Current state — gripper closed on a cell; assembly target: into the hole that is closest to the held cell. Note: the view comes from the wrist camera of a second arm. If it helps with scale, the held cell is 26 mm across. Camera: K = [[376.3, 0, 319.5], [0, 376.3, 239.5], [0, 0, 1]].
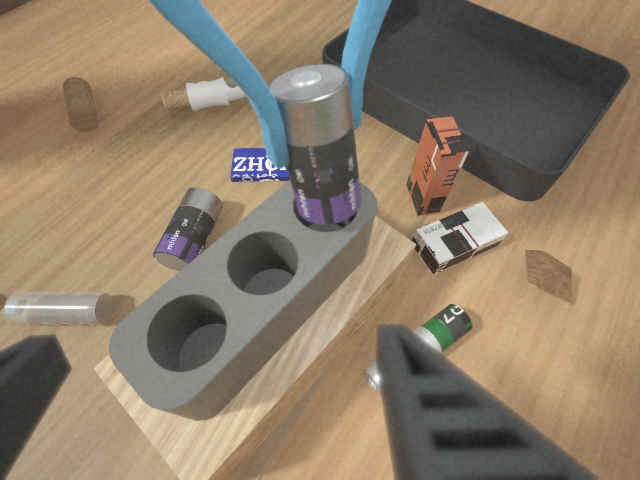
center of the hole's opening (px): [325, 204]
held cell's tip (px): [329, 202]
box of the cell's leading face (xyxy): [298, 182, 361, 225]
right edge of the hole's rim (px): [358, 205]
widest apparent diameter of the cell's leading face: 64 px
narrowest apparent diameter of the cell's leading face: 42 px
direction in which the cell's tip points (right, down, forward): [0.16, 0.68, 0.72]
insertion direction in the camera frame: [0.00, 0.50, 0.86]
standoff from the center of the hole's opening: 6 mm
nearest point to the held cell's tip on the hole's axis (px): [325, 195]
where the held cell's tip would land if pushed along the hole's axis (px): [329, 211]
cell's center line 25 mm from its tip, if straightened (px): [331, 160]
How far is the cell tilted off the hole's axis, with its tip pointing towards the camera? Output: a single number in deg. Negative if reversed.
+13
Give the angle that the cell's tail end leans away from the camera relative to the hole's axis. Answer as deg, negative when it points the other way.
+13
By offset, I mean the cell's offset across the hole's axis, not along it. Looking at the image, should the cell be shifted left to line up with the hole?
Yes
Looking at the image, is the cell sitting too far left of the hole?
No
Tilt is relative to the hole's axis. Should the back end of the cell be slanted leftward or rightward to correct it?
It should be slanted rightward.
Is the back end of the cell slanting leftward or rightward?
It slants leftward.
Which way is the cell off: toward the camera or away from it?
Toward the camera, 3 mm.
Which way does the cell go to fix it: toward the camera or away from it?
Away from the camera, 3 mm.
